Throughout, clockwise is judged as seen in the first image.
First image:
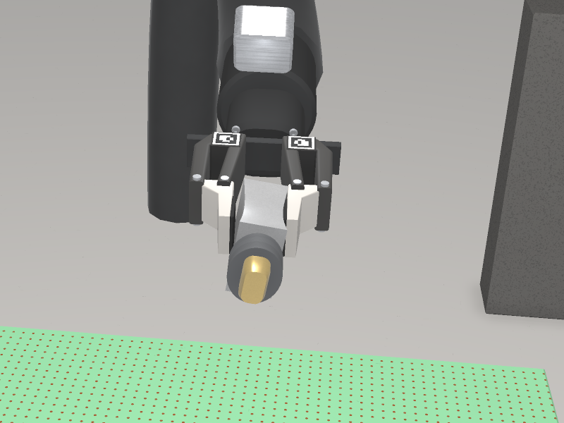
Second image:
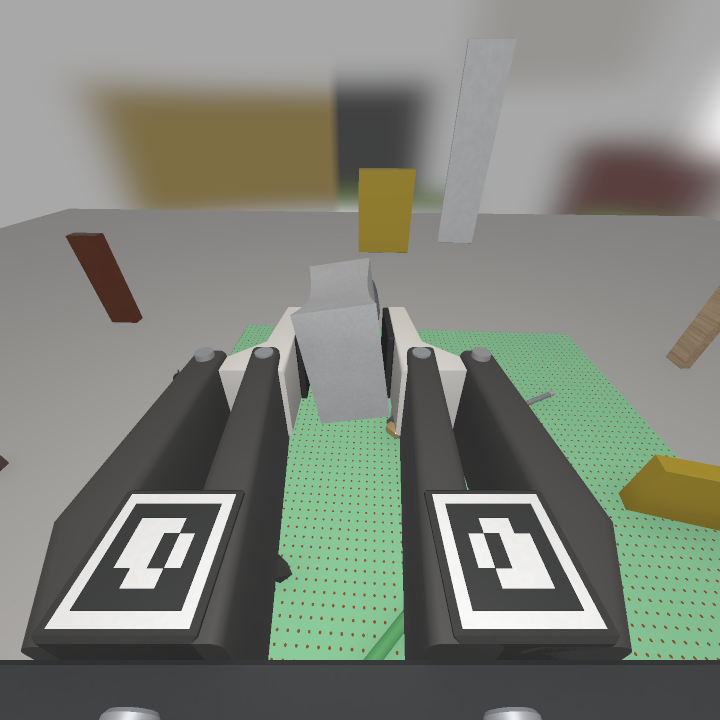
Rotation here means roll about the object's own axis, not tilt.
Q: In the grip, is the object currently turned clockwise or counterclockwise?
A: Clockwise
